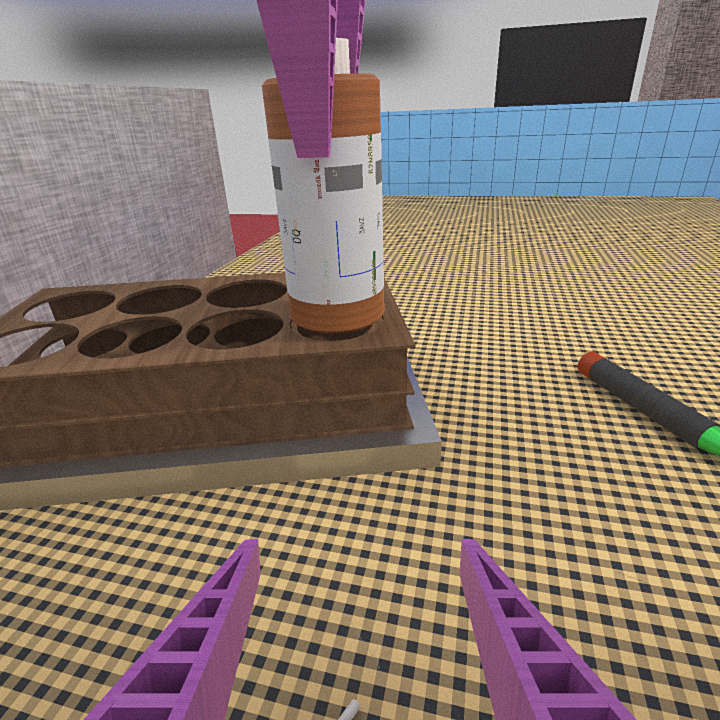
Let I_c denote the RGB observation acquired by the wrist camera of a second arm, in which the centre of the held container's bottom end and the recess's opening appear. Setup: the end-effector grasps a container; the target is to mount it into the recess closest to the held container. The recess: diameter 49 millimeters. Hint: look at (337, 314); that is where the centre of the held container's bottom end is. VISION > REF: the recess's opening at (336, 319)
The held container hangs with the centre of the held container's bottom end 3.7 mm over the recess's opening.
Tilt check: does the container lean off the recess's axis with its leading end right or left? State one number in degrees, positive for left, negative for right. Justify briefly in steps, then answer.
Leading end at (337, 314)
50 mm back along its center line: (330, 215)
If it were straight, that would be at (331, 214)
The difference has a component of 0.7 px left
At about 2.17 px/mm, that's 0.7 / 2.17 = 0.3 mm
Its tail end leans asin(0.3 / 50) = 0° that way
Answer: 0
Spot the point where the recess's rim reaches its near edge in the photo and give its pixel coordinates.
(338, 340)
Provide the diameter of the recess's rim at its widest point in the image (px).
94 px
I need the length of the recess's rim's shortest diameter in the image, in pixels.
38 px
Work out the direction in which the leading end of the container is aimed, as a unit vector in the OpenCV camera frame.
[0.04, 0.87, 0.49]
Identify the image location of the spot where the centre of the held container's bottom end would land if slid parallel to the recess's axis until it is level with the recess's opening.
(338, 321)
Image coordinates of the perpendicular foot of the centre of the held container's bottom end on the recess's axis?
(336, 313)
